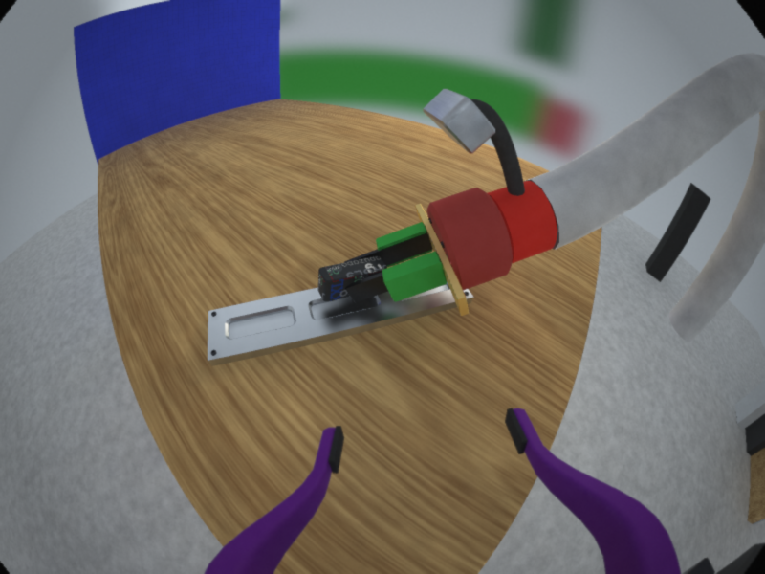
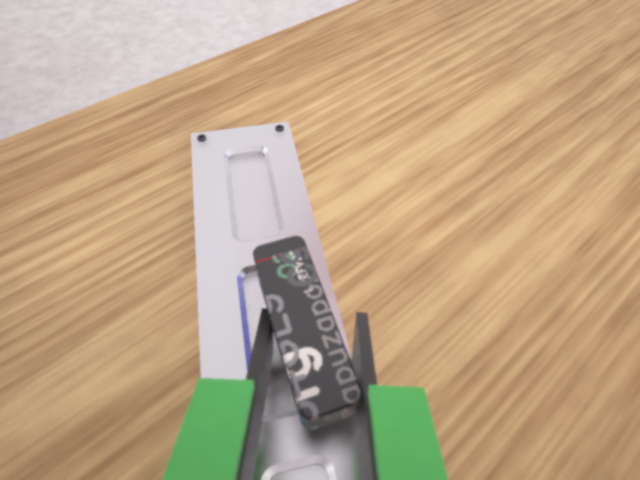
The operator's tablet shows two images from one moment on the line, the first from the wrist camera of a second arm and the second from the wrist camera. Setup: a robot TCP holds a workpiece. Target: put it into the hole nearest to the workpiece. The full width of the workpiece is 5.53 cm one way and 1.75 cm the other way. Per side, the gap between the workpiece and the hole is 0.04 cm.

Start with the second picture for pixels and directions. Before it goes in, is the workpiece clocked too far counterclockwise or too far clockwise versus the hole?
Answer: counterclockwise
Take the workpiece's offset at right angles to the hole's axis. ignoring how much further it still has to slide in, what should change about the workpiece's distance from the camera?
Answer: make it farther
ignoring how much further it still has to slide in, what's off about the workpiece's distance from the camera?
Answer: it's too close
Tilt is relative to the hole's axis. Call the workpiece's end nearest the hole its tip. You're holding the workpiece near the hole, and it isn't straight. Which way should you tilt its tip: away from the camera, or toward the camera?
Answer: toward
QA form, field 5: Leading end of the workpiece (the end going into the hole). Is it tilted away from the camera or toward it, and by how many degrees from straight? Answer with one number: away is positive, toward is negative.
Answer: 5.4°
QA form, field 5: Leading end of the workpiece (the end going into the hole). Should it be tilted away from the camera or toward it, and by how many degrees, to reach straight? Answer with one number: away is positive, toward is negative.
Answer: -5.4°
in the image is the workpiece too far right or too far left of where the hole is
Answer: too far right
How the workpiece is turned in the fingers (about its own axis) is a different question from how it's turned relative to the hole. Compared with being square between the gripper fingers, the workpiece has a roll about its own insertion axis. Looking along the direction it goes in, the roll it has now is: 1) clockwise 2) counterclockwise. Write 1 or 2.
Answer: 2
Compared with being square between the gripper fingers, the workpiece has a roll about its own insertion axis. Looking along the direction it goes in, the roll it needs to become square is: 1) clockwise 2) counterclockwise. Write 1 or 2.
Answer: 1
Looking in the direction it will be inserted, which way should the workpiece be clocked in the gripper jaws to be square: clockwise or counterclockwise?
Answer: Clockwise
